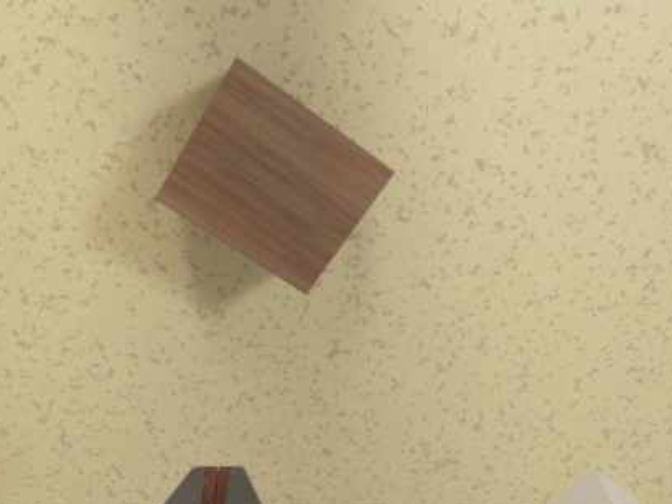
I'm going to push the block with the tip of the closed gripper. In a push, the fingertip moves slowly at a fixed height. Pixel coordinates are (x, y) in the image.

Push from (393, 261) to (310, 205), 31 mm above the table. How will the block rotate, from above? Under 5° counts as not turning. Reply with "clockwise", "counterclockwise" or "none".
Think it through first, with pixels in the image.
In the image, it goes mostly left.
The center of mass is at (273, 175). Projected to the push's height, it's at (273, 180).
The push's line passes through the center of mass.
Pushing left, through the center of mass, slides it with almost no turn.
Answer: none
